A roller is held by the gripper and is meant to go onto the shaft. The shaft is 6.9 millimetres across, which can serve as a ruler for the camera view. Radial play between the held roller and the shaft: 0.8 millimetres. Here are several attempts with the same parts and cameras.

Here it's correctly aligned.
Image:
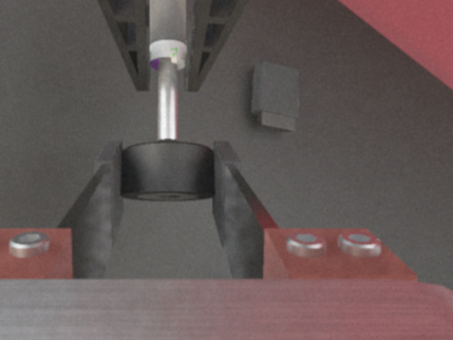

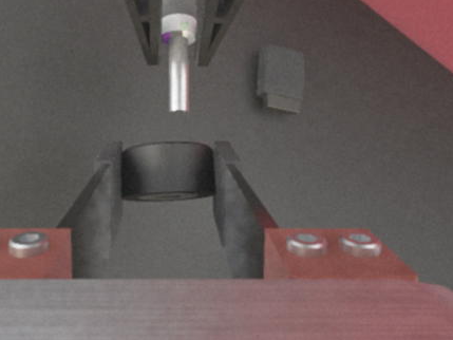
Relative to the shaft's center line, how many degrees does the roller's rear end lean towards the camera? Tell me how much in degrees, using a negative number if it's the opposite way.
0.1
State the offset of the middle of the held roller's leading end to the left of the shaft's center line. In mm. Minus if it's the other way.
4.3
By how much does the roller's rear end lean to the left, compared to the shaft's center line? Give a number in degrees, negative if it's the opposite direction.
-2.8
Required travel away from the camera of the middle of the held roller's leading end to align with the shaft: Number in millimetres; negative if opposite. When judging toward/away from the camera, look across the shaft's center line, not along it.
-0.1
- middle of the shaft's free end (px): (179, 112)
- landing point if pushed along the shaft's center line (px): (166, 112)
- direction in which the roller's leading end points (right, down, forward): [-0.05, -0.95, 0.29]

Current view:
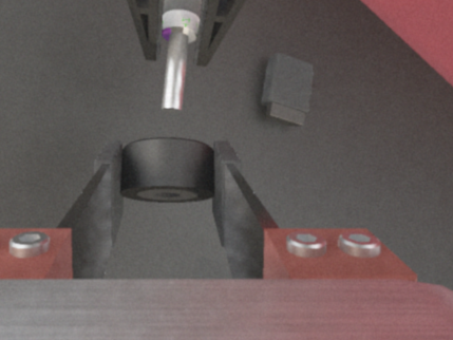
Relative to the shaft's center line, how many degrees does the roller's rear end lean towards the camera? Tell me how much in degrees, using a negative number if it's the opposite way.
4.0
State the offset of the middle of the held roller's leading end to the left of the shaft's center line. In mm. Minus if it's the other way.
-0.2
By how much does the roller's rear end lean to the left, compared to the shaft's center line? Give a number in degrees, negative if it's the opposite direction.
-4.7
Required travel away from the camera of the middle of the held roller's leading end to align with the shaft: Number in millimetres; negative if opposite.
-5.2
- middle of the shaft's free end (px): (171, 110)
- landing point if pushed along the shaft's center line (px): (171, 114)
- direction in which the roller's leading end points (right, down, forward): [0.02, -0.93, 0.36]
